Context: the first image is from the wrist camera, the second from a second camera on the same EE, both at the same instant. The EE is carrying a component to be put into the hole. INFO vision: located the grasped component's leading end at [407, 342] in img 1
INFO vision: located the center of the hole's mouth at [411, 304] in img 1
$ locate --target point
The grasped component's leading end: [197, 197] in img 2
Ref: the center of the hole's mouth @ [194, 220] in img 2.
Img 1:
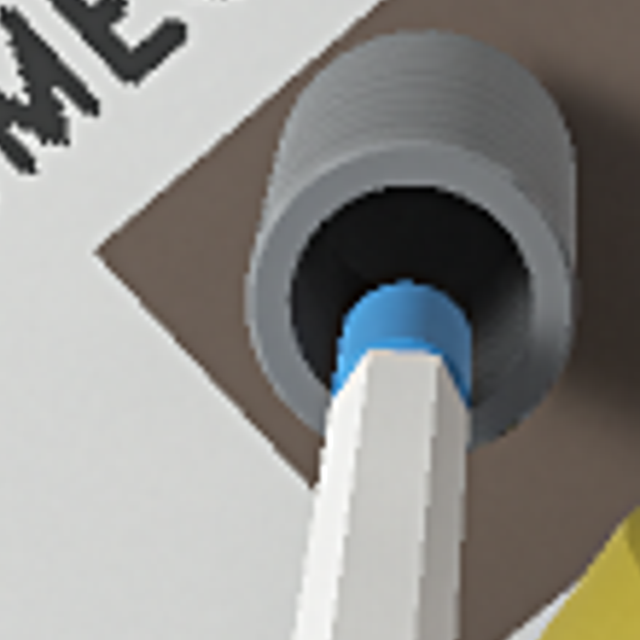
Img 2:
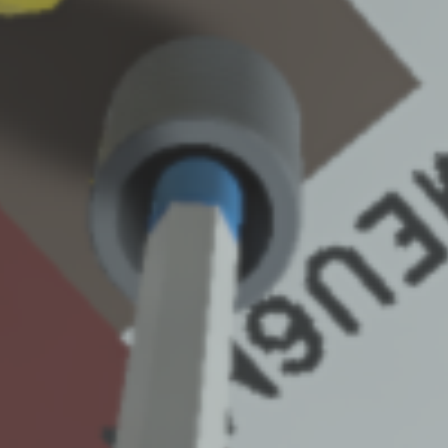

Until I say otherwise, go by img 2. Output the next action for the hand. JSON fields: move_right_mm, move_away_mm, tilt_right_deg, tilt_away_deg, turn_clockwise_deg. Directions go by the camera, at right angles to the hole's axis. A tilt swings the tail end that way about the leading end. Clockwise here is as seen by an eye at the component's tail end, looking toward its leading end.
{"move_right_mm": 0.0, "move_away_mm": 2.0, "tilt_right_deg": 0, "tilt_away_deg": 0, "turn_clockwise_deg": 0}
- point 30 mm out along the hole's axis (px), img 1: [394, 464]
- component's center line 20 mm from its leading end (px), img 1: [395, 447]
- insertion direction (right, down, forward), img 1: [0.00, -0.35, 0.94]
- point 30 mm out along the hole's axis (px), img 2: [182, 332]
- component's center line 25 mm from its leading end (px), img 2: [187, 286]
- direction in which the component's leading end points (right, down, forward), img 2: [0.00, -0.35, 0.94]
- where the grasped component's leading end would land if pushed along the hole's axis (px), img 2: [197, 196]
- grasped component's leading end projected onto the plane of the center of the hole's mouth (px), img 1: [407, 341]

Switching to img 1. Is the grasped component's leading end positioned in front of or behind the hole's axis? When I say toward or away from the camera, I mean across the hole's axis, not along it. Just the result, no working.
behind

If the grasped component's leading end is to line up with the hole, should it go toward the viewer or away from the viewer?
toward
